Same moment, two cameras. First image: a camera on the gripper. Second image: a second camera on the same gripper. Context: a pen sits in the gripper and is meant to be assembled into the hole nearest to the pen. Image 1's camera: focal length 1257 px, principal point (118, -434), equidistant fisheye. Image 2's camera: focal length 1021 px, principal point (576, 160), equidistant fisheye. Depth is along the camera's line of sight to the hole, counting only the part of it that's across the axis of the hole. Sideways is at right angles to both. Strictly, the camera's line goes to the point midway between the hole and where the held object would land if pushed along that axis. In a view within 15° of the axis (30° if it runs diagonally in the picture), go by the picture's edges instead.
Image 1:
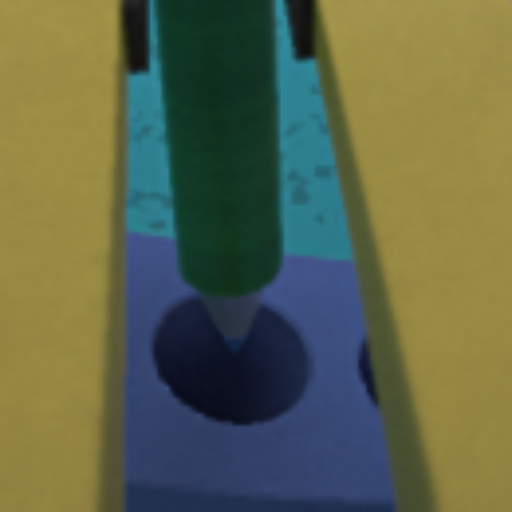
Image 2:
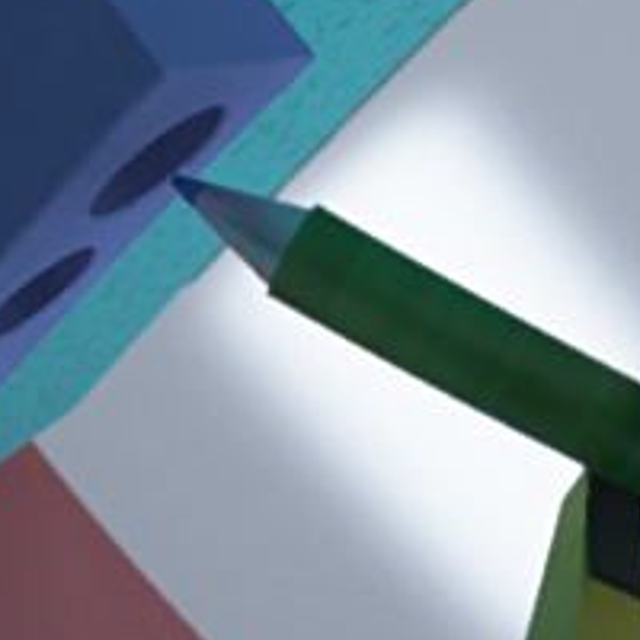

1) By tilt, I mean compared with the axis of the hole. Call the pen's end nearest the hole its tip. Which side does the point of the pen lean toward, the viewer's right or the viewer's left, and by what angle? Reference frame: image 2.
The viewer's left, 20.5°
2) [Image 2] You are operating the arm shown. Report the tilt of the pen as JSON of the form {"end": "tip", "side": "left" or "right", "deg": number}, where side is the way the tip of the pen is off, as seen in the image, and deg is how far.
{"end": "tip", "side": "left", "deg": 20.5}
